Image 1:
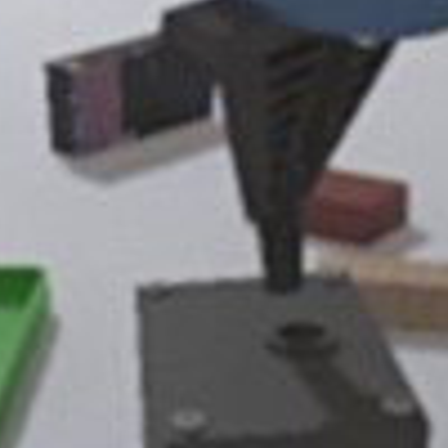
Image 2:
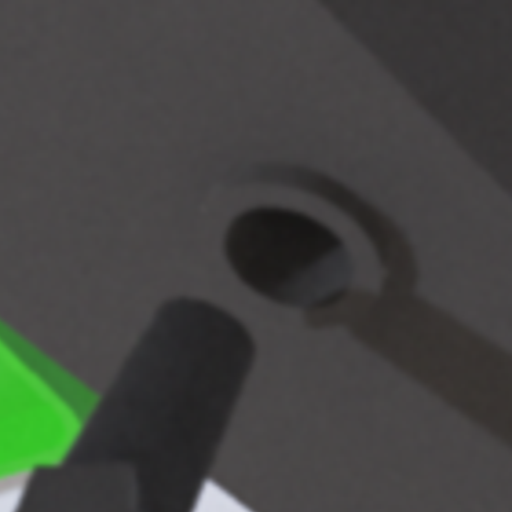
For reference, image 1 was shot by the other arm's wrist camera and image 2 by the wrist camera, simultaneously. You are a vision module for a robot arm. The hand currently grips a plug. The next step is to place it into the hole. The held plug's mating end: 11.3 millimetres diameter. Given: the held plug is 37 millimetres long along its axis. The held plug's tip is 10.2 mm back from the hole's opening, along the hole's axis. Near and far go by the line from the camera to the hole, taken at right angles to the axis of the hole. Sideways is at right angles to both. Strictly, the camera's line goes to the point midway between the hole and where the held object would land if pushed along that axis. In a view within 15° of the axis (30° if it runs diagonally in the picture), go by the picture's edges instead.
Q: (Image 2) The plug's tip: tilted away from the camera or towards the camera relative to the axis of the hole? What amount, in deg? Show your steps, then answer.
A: If it were straight, the plug would be seen about 51° from end-on
It's seen about 53° from end-on
Its tail end leans 53 - 51 = 2° away from the camera, so its tip points towards the camera
Answer: Towards, 2°
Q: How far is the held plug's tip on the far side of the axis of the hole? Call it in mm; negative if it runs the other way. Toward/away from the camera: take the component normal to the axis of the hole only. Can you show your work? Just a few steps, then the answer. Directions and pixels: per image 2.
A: Image 2: tip at [204, 337], hole at [288, 259]
Image 1: tip at [283, 287], hole at [300, 332]
Let g be the gap along the axis, d the offset away from image 2's camera, and s the offset to the right in image 2
s ≈ -4.1 mm
In image 2 it looks 8.7 mm out along the axis: 0.74 g + 0.67 d + 0.01 s = 8.7
In image 1 it looks 10.3 mm out along the axis: 0.91 g - 0.24 d - 0.34 s = 10.3
Solving: g = 10.2 mm, d = 1.7 mm
Answer: 1.7
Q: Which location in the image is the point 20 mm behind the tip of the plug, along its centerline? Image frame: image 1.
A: [277, 204]
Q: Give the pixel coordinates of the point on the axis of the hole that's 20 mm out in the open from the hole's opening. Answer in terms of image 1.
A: [300, 251]
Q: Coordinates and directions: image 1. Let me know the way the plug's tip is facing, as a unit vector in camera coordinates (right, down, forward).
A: [0.11, 0.92, 0.37]
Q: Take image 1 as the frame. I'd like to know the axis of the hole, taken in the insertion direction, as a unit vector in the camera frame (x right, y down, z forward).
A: [0.06, 0.91, 0.40]
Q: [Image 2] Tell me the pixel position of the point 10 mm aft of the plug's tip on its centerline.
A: [159, 426]
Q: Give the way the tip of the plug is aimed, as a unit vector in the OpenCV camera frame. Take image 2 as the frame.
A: [0.29, -0.81, 0.51]
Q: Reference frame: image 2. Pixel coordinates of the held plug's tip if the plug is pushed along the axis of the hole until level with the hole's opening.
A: [240, 252]
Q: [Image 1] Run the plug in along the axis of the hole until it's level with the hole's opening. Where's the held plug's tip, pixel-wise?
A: [284, 328]
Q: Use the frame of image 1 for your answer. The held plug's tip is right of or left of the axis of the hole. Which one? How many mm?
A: Left, 3.8 mm
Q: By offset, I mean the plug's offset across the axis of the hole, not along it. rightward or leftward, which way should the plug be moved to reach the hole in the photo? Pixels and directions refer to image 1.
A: rightward
